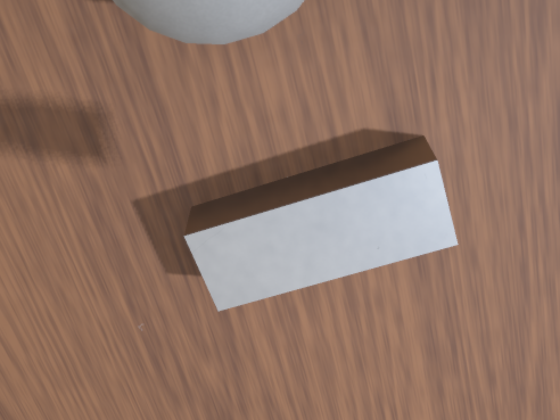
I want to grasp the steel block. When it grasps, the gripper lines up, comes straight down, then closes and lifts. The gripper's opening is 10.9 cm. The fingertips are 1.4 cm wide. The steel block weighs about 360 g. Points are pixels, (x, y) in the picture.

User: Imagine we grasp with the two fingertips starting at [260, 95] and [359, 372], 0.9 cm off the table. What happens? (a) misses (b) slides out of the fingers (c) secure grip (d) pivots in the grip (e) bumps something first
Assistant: c
